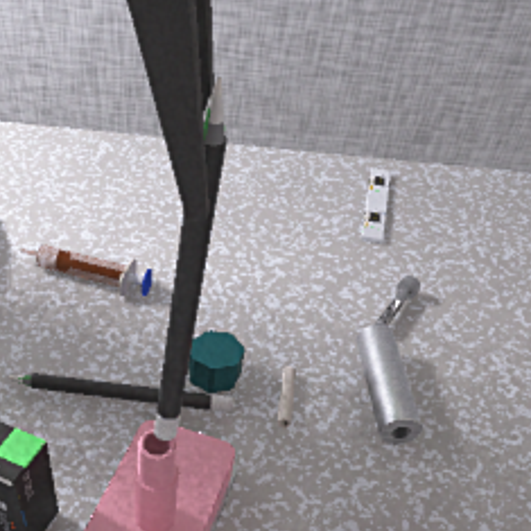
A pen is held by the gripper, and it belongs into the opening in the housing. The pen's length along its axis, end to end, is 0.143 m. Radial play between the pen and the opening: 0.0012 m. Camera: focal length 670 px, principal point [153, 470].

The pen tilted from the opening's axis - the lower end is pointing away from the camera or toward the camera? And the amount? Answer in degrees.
2 degrees toward

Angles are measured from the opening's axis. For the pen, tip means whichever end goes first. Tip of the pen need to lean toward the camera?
No

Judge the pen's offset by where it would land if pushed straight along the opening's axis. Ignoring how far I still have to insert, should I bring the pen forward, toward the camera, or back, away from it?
I should bring it forward.

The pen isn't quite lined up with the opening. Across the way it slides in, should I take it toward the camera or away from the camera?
toward

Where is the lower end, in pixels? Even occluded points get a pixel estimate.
[165, 433]

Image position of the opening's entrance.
[157, 443]

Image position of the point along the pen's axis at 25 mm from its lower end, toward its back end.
[171, 392]

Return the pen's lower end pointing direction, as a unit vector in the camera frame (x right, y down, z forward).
[-0.09, 0.62, 0.78]

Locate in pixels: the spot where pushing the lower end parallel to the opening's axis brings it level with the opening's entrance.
[165, 438]

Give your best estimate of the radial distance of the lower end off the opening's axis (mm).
4.3
